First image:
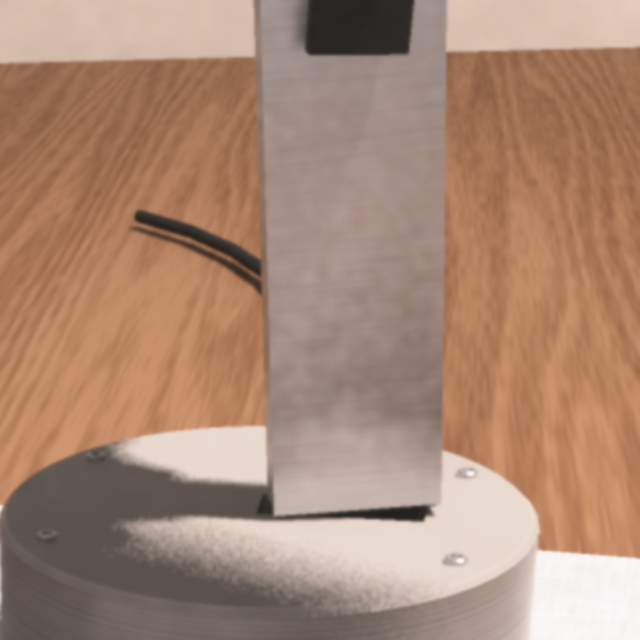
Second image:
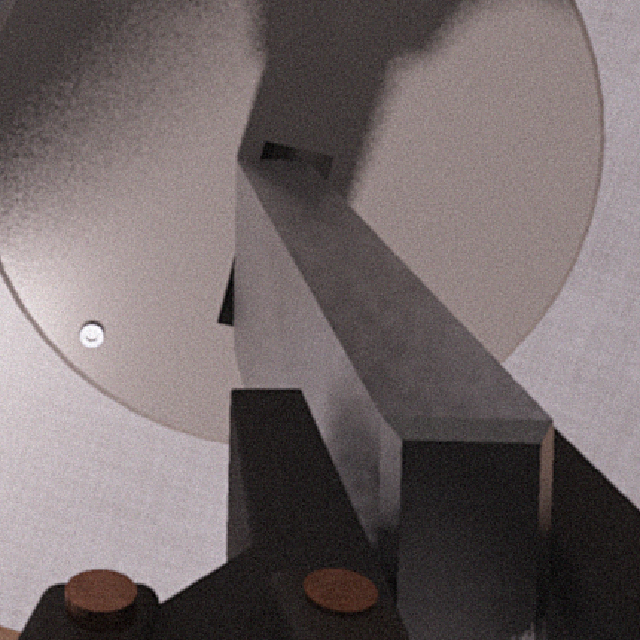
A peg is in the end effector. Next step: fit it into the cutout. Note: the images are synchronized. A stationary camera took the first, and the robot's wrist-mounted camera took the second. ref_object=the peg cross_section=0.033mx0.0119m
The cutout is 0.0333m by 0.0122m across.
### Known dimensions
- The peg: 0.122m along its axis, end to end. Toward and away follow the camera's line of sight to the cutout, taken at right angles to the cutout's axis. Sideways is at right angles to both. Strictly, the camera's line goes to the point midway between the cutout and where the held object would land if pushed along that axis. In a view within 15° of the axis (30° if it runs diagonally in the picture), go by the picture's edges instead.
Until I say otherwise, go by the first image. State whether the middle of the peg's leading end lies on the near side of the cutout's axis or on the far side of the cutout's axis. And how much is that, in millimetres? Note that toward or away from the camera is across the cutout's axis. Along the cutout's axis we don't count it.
near side, 0.7 mm

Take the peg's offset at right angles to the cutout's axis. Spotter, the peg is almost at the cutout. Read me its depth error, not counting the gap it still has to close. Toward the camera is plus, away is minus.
+0.7 mm

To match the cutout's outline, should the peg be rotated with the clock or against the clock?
with

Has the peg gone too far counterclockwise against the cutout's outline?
Yes

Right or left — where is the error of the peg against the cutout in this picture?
Right

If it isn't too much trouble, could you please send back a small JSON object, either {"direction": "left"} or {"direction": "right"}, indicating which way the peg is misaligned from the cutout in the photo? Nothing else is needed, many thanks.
{"direction": "right"}

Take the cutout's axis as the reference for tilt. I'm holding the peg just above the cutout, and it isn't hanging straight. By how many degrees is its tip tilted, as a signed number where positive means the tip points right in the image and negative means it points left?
2°

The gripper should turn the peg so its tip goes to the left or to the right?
So the tip goes to the left.

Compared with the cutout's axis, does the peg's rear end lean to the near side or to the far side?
near side

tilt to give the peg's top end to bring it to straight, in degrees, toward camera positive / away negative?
-3°
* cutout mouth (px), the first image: [341, 507]
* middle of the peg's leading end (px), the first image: [353, 503]
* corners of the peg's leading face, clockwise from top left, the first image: [274, 500], [425, 489], [434, 507], [279, 518]
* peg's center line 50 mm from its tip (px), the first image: [350, 267]
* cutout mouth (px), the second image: [274, 241]
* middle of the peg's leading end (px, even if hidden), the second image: [269, 254]
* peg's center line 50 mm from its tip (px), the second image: [312, 342]
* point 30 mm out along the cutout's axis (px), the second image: [306, 295]
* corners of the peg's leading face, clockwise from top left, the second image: [242, 165], [298, 166], [295, 342], [240, 341]
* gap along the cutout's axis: 1.1 mm
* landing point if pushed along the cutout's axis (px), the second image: [268, 252]
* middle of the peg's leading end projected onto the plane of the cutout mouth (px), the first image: [352, 508]
